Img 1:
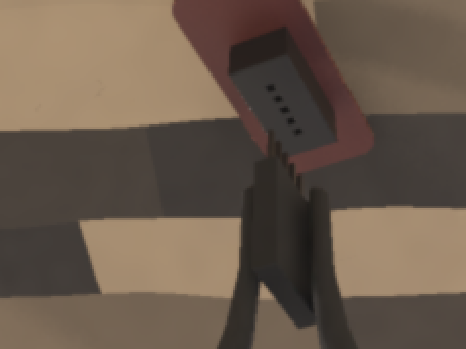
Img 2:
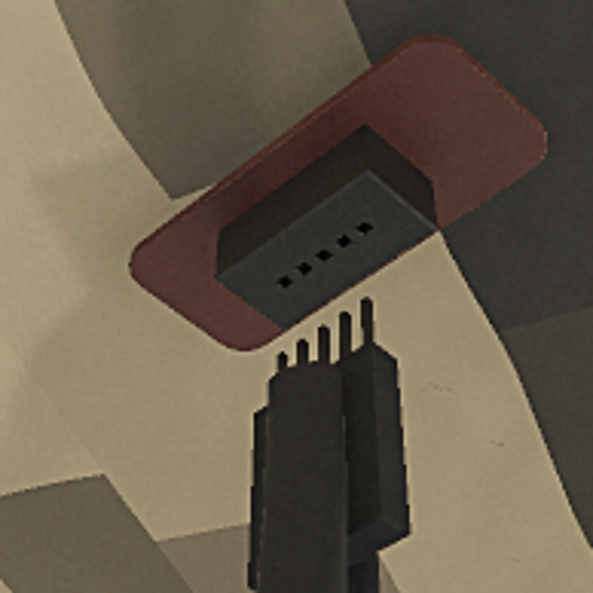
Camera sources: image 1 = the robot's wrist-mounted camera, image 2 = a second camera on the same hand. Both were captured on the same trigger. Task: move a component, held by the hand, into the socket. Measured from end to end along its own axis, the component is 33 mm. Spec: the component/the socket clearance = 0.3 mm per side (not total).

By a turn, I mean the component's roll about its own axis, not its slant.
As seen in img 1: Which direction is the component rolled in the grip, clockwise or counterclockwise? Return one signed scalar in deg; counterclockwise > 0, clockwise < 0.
27
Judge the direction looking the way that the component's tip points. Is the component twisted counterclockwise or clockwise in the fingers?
Counterclockwise
